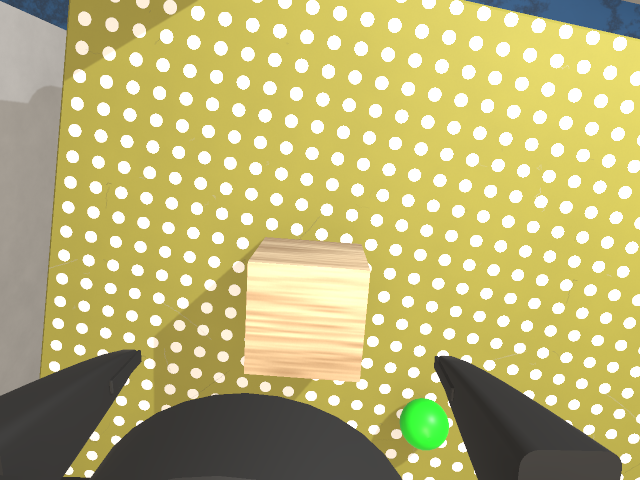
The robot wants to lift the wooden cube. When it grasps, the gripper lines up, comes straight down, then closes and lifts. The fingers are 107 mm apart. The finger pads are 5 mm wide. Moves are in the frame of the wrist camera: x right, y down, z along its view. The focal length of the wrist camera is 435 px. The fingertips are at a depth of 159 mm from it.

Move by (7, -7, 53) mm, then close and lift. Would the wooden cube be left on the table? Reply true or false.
true

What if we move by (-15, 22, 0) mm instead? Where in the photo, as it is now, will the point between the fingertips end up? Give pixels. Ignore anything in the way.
(245, 417)

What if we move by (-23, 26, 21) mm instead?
(234, 407)
